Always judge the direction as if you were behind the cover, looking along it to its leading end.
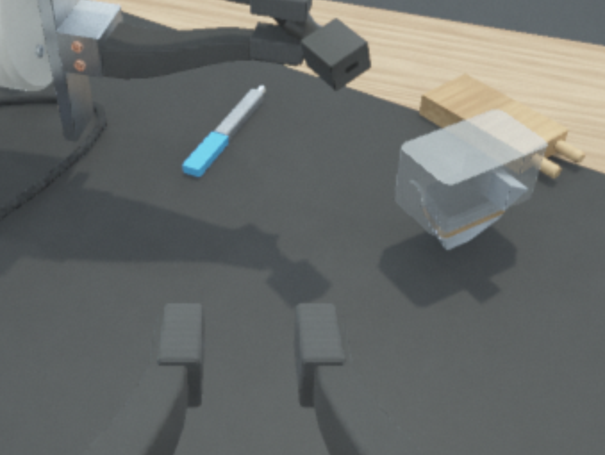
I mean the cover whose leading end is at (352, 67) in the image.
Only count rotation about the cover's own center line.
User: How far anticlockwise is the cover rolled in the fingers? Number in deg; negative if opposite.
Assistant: -18
